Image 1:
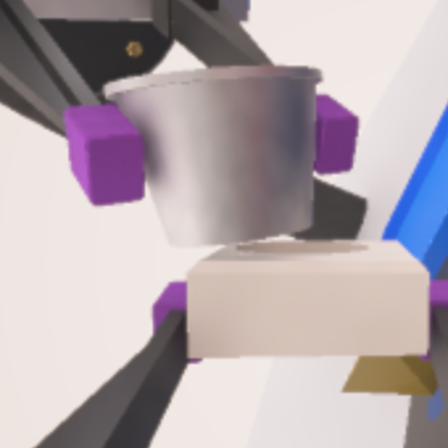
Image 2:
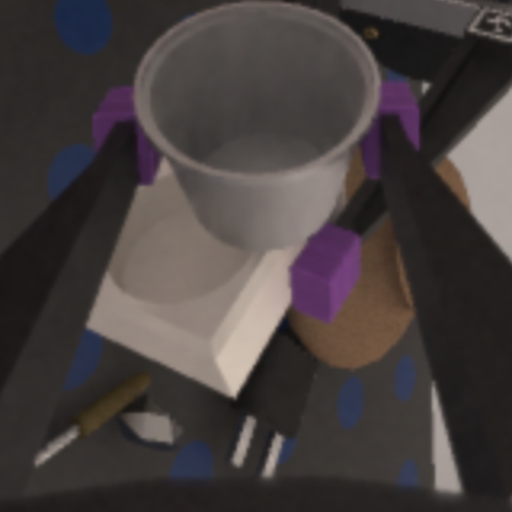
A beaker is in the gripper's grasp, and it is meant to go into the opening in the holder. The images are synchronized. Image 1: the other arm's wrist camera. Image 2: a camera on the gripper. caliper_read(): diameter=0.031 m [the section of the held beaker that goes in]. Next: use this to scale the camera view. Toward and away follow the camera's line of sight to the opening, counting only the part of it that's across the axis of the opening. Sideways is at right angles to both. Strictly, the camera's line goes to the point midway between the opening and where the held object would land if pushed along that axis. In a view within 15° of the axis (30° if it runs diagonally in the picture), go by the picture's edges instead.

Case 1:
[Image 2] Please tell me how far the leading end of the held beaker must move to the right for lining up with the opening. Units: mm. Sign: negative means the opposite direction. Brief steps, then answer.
Leading end at [265, 187], opening at [183, 231]
Gap along the axis ≈ 4.3 mm
Pushed straight in, it lands at [268, 199]
Its miss has a component of 91.7 px to the right
Scale that way ≈ 4.82 px/mm
Offset = 91.7 / 4.82 = 19.0 mm
Final answer: -19.0

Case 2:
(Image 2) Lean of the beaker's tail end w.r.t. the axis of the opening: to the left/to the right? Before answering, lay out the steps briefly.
Leading end at [265, 187]
30 mm back along its center line: [260, 92]
If it were straight, that would be at [236, 91]
The difference has a component of 21.1 px to the right
At about 5.43 px/mm, that's 21.1 / 5.43 = 3.9 mm
Its tail end leans asin(3.9 / 30) = 7° that way, so its leading end points to the left
Final answer: right
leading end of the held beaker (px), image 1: [242, 233]
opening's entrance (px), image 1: [303, 246]
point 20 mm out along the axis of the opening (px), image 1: [303, 165]
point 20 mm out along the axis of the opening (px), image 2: [157, 174]
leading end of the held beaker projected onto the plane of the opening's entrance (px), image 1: [242, 252]

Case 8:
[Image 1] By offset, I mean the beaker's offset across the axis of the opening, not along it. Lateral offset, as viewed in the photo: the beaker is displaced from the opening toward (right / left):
Left

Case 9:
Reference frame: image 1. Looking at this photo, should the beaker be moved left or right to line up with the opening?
It should be moved right.
